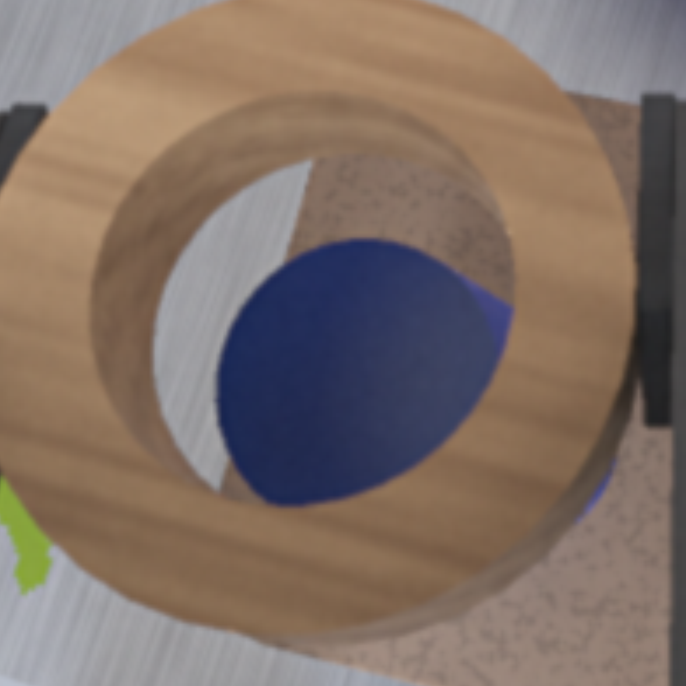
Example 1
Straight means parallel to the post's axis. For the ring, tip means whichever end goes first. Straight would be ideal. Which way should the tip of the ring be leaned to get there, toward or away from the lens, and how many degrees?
Toward the lens, 5°
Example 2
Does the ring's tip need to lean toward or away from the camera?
It needs to lean toward the camera.
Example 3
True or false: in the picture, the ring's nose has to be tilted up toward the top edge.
True
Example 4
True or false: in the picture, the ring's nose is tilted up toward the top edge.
False
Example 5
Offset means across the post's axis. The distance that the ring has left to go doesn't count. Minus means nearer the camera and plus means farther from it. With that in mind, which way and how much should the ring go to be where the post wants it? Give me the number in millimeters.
+2.8 mm
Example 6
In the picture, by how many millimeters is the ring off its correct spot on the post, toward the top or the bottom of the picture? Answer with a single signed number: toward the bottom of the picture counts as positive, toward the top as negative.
-2.6 mm
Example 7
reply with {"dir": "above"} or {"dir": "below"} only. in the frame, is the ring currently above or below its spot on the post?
{"dir": "above"}
